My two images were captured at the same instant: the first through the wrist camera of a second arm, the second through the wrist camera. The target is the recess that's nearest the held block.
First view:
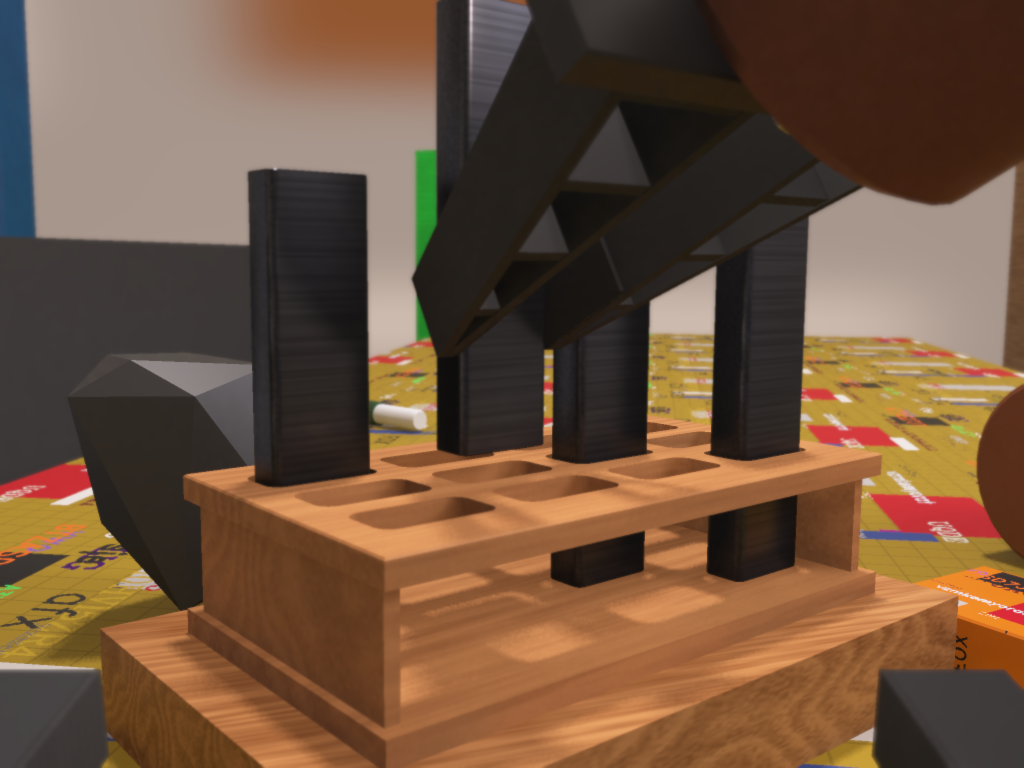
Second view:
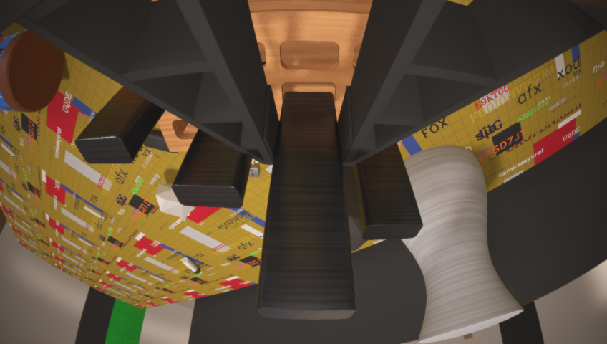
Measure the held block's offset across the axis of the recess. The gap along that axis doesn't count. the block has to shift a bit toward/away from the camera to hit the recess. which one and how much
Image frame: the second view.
toward, 0.9 mm
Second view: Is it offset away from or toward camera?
Away
